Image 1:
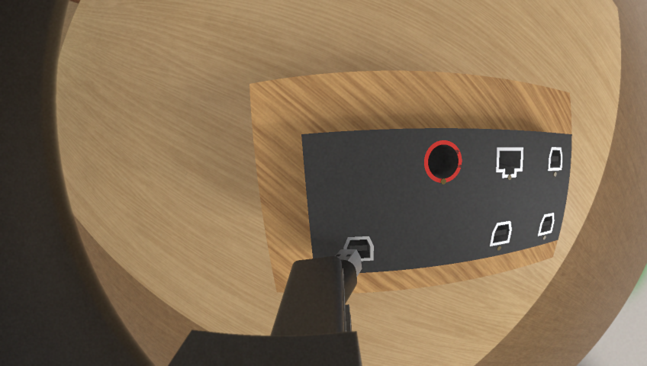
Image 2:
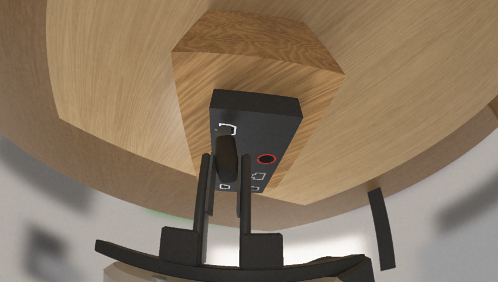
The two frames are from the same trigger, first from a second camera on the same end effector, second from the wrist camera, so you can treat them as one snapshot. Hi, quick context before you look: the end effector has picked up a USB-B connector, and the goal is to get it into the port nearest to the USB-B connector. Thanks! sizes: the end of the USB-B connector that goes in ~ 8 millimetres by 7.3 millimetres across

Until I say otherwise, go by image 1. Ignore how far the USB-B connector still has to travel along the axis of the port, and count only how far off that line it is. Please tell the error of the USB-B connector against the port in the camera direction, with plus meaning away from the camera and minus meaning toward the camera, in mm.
+1.5 mm
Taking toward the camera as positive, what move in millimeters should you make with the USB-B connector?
1.5 mm
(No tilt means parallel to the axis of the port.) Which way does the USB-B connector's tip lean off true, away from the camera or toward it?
Away
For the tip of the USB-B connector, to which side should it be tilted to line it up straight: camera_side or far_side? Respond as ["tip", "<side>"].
["tip", "camera_side"]
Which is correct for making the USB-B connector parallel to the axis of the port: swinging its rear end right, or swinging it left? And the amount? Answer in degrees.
Right, 17°
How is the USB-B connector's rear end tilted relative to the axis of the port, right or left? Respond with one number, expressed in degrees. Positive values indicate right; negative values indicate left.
-17
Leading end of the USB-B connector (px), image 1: [349, 258]
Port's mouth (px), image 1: [358, 249]
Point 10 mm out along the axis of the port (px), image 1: [360, 263]
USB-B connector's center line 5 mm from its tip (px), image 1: [345, 264]
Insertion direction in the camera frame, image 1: [0.09, -0.21, 0.97]
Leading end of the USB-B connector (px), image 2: [224, 131]
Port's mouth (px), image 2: [227, 130]
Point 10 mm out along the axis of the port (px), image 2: [226, 143]
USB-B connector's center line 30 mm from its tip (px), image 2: [227, 169]
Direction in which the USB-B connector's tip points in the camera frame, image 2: [-0.15, -0.59, 0.79]
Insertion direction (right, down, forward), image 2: [0.00, -0.80, 0.60]
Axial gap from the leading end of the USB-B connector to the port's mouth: 0.0038 m
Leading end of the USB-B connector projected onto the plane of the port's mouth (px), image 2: [224, 126]
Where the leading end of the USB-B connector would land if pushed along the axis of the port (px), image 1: [349, 253]
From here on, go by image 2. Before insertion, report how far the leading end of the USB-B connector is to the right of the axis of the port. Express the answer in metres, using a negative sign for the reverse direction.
-0.0017
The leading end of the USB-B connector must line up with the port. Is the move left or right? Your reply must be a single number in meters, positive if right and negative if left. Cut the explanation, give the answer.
0.0017
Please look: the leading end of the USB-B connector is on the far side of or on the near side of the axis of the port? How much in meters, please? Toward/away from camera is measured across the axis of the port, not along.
Near side, 0.0032 m
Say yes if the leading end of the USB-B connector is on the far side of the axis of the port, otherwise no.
No
